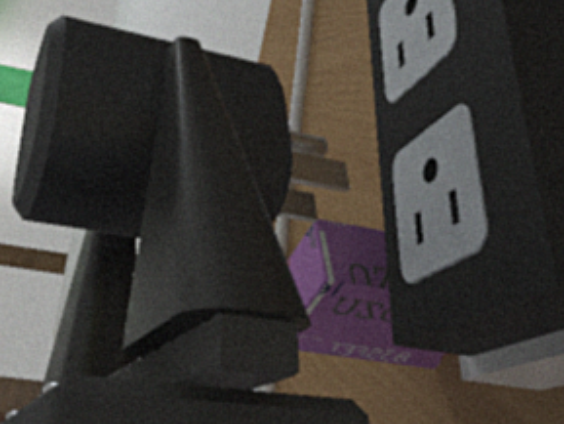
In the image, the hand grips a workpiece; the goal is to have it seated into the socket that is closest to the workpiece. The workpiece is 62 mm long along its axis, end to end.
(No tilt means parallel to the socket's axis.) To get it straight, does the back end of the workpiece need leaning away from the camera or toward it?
Away from the camera

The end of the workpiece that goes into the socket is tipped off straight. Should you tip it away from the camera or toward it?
toward

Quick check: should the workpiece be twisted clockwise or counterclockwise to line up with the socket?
clockwise

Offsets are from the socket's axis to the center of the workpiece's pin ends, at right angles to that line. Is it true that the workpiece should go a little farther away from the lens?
No

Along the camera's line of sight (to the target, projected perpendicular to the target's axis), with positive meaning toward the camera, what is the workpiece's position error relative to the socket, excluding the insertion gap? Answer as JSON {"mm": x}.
{"mm": -1.6}

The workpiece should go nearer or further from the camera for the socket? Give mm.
Nearer, 1.6 mm.
